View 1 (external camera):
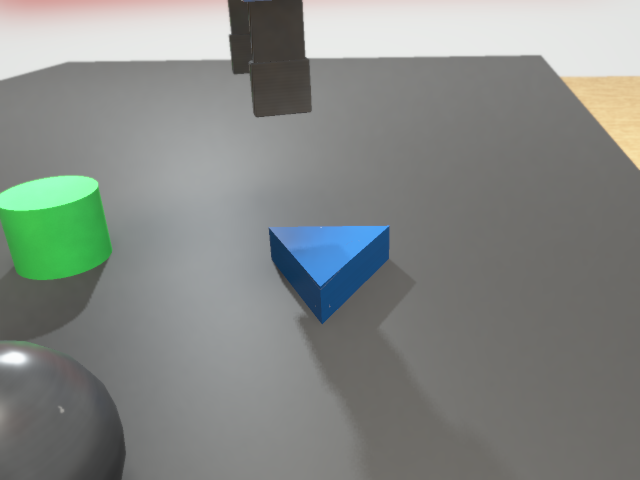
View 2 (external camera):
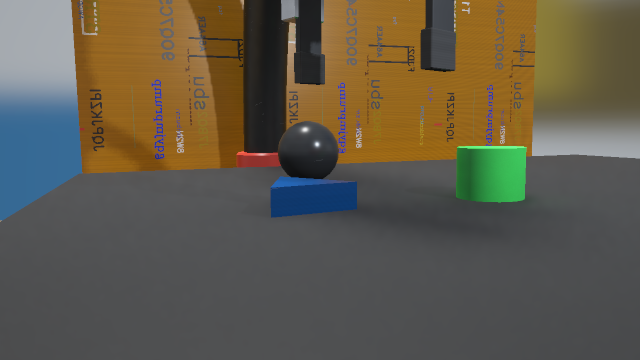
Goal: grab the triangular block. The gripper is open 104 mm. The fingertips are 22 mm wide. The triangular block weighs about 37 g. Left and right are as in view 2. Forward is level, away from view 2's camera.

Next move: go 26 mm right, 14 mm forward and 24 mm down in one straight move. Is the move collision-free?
Yes
